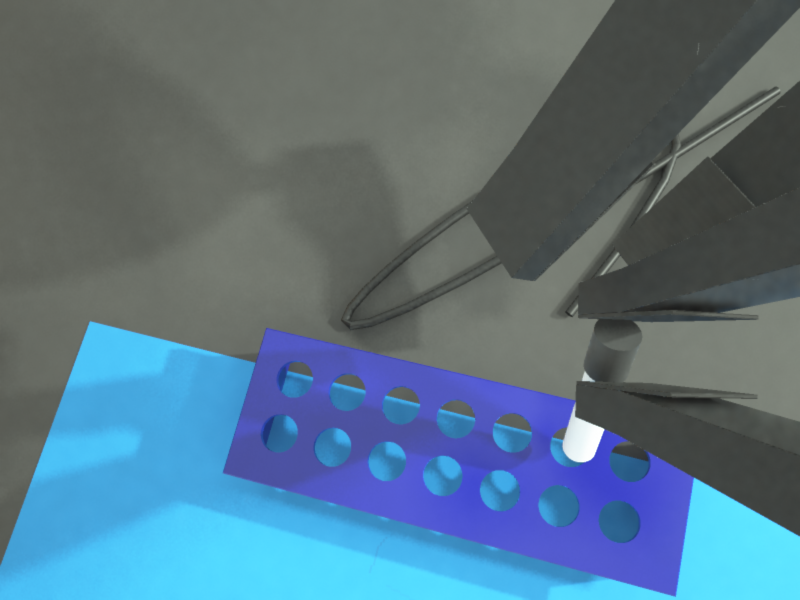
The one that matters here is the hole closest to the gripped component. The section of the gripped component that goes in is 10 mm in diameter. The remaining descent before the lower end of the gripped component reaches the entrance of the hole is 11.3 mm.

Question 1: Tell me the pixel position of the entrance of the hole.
(570, 446)

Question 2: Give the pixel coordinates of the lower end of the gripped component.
(578, 449)

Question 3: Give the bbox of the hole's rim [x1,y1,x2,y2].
[550, 426, 590, 467]

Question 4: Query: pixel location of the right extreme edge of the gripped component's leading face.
(592, 449)

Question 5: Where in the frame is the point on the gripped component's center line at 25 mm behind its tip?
(594, 402)

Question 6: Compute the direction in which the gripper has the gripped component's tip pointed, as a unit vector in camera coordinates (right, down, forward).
[0.00, 0.69, 0.73]

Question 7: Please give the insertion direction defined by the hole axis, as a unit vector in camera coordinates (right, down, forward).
[0.10, 0.25, 0.96]

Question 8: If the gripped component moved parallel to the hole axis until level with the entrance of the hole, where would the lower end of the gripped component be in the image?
(573, 450)

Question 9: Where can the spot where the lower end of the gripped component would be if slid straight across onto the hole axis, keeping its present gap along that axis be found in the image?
(575, 445)

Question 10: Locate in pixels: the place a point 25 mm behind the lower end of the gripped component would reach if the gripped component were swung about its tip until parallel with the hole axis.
(591, 445)

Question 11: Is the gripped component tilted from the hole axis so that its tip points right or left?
Left

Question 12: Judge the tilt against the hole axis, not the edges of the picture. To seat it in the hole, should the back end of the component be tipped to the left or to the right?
left

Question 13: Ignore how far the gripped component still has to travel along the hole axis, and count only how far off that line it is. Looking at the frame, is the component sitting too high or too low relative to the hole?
Too low

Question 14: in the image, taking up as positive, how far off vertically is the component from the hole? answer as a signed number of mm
-1.3 mm

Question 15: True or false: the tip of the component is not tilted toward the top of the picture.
True
